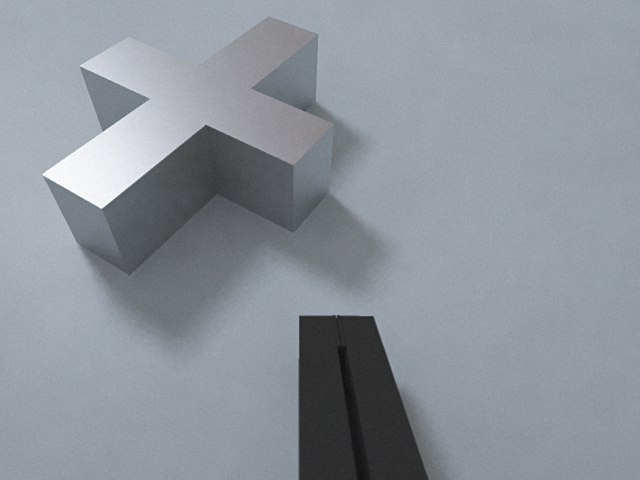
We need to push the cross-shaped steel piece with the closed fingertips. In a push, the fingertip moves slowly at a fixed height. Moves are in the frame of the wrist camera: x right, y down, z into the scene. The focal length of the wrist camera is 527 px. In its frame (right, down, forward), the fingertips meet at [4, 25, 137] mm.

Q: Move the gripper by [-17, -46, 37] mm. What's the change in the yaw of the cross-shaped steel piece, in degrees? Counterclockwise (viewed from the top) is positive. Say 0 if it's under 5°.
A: 12
